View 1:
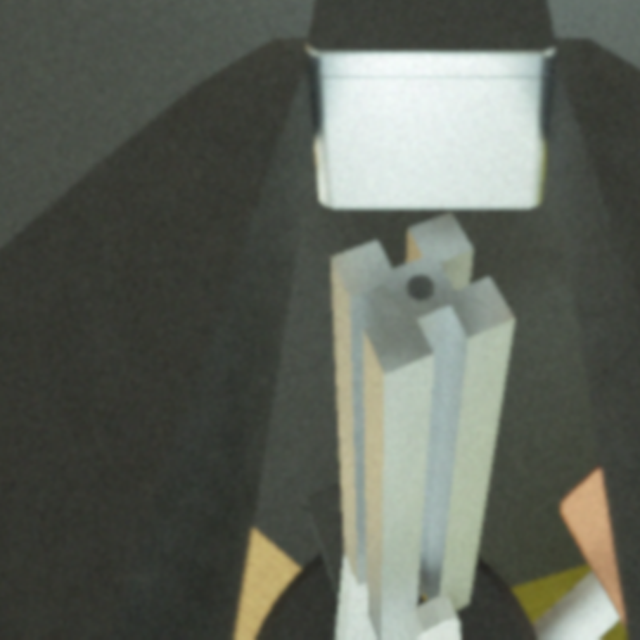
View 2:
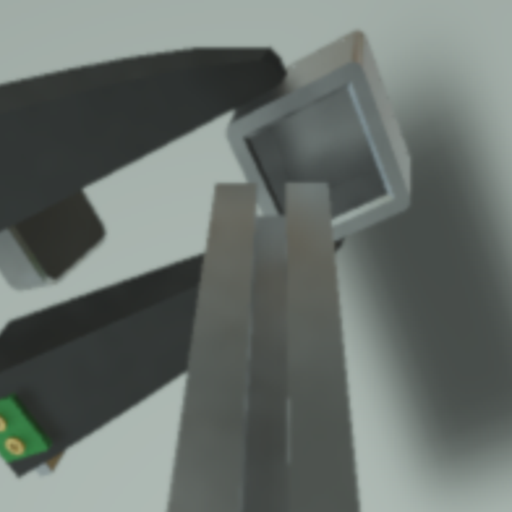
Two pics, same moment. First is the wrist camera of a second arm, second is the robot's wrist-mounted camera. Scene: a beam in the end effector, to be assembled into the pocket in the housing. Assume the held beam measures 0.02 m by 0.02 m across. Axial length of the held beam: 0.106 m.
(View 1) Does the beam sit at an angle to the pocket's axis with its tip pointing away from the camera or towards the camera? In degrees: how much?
towards, 5°
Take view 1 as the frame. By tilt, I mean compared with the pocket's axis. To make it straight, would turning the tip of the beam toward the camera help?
No
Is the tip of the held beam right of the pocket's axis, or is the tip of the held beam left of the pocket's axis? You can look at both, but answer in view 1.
left
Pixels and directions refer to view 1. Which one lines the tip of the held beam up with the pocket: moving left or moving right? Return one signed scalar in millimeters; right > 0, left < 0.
1.7
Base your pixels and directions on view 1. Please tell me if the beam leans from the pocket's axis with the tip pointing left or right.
right
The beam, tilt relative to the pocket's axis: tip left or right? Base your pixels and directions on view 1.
right
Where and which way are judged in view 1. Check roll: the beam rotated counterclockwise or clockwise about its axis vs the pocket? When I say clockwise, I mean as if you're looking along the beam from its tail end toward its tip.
clockwise
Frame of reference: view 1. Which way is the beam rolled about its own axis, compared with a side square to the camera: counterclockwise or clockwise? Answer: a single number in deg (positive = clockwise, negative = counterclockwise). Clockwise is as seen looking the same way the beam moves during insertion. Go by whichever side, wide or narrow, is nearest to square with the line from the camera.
28
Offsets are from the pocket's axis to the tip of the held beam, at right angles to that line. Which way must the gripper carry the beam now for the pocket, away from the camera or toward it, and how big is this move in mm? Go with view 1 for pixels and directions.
Away from the camera, 8.8 mm.
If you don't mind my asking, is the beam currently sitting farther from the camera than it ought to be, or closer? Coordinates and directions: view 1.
closer
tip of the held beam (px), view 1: (420,287)
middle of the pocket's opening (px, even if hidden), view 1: (431,129)
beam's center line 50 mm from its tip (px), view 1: (412,452)
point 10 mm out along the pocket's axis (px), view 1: (431,180)
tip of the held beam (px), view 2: (272,239)
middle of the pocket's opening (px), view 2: (319,168)
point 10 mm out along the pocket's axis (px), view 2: (316,186)
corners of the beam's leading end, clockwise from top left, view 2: (215,182), (328,182), (324,291), (220,291)
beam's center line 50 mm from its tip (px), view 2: (269,379)
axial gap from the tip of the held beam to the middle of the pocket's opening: 22.4 mm
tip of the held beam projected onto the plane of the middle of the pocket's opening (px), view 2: (283,194)
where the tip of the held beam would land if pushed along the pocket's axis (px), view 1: (419,175)
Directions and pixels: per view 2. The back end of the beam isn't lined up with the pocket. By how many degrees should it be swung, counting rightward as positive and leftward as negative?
-5°
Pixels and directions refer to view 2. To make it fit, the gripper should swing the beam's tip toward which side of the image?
Right
